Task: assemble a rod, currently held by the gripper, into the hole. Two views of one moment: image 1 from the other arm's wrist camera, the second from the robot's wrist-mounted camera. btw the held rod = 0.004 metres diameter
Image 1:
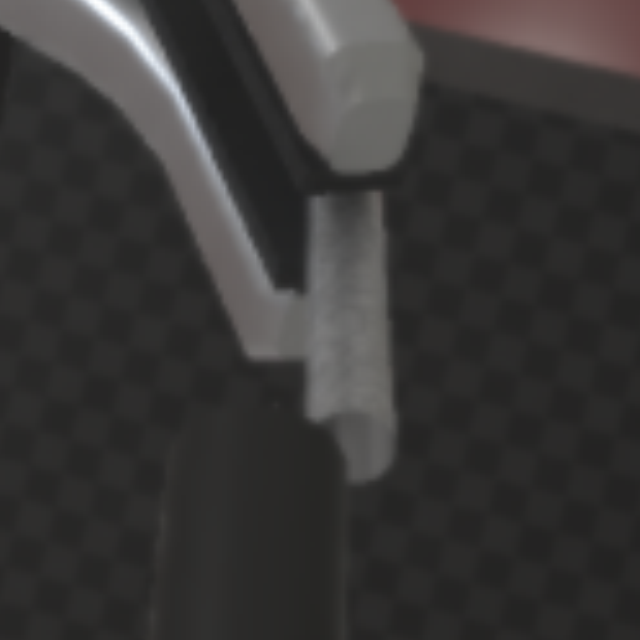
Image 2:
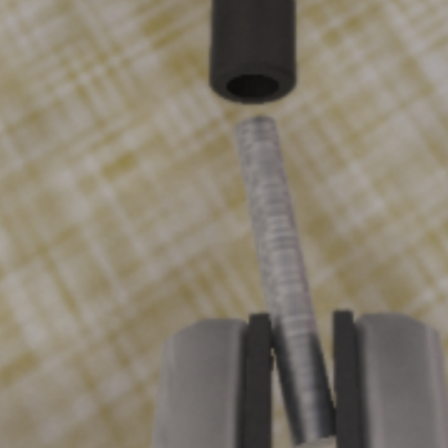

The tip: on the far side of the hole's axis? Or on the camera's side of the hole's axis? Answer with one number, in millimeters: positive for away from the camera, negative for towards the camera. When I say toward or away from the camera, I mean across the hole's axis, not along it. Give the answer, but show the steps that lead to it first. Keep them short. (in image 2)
Image 2: tip at (254, 126), hole at (252, 86)
Image 1: tip at (351, 447), hole at (257, 463)
Let g be the gap along the axis, d the offset away from image 2's camera, and s the offset to the right in image 2
s ≈ 0.2 mm
In image 2 it looks 3.7 mm out along the axis: 0.89 g + 0.46 d = 3.7
In image 1 it looks 4.2 mm across the axis (right is positive): 1.0 d - 0.09 s = 4.2
Solving: g = 2.0 mm, d = 4.2 mm
=> 4.2
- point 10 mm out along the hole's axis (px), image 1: (267, 306)
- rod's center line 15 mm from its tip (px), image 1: (346, 267)
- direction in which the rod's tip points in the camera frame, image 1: [-0.03, 0.35, -0.94]
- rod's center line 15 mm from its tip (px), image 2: (285, 283)
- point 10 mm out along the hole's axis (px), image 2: (252, 190)
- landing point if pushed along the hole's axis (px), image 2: (254, 107)
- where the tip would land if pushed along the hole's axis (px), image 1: (351, 479)
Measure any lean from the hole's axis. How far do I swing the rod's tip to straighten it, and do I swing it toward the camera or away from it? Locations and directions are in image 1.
10°, away from the camera
